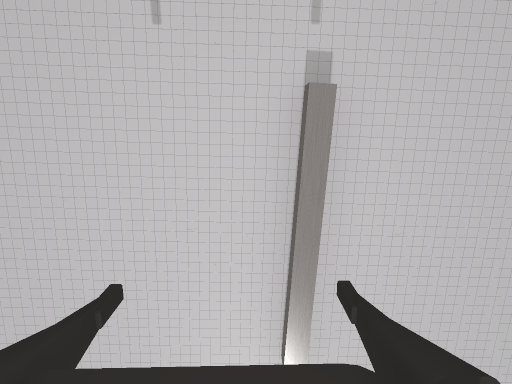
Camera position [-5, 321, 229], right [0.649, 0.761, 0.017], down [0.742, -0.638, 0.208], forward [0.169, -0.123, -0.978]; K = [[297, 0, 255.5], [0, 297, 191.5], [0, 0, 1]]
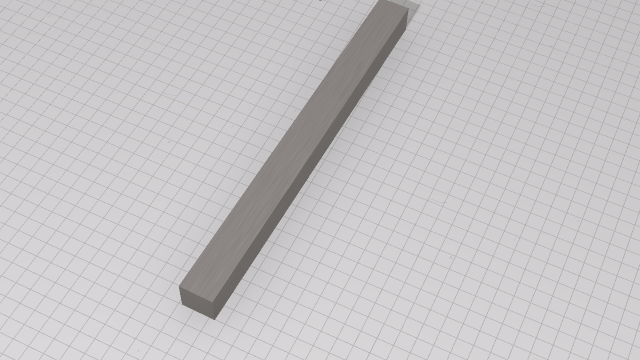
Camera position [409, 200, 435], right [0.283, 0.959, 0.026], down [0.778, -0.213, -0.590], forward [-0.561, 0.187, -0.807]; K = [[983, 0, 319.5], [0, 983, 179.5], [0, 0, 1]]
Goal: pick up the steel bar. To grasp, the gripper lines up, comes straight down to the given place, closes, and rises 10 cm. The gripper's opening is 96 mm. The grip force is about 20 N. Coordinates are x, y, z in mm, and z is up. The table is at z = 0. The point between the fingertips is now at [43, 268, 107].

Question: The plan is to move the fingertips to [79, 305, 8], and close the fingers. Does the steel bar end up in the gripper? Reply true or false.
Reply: true

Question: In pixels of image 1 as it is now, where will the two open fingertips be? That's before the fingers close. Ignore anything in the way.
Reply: [243, 226] and [366, 225]

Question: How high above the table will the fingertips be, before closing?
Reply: 8 mm
